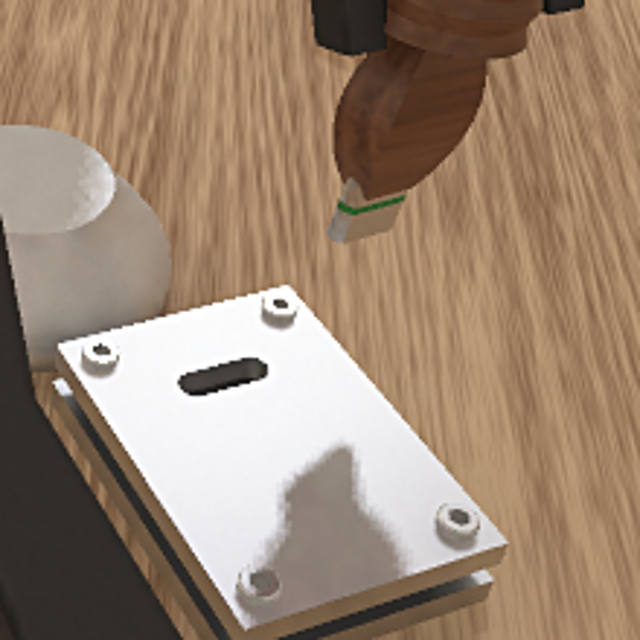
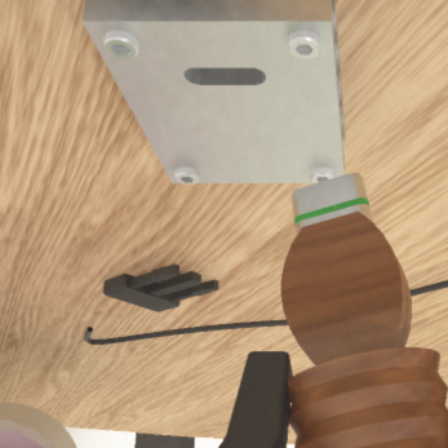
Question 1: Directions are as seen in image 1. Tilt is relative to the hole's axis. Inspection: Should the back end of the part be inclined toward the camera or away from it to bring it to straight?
The back end should be inclined 9° toward the camera.

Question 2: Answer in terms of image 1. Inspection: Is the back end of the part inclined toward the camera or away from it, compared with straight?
The back end is inclined 9° away from the camera.

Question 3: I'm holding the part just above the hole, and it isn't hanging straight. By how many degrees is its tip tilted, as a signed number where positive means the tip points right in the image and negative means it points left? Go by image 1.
-6°

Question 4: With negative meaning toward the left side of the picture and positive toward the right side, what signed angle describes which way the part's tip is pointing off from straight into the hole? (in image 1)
-6°

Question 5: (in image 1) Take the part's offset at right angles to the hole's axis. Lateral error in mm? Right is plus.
16.0 mm

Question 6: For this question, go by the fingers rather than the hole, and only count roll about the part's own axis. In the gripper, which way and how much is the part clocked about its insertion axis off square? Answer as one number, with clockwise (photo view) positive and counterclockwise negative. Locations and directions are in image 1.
-13°

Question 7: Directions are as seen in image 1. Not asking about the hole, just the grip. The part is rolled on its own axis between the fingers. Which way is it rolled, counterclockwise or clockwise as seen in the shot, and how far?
Counterclockwise, 13°

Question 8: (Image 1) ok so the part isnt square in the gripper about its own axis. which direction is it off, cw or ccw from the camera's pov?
ccw

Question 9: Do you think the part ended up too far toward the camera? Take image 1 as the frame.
No

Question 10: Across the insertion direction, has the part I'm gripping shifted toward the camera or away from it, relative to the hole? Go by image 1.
It has shifted away from the camera.

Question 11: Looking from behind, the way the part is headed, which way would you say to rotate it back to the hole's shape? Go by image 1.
Clockwise.

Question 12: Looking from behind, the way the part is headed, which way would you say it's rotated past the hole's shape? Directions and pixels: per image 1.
Counterclockwise.

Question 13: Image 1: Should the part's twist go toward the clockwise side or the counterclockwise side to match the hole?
clockwise
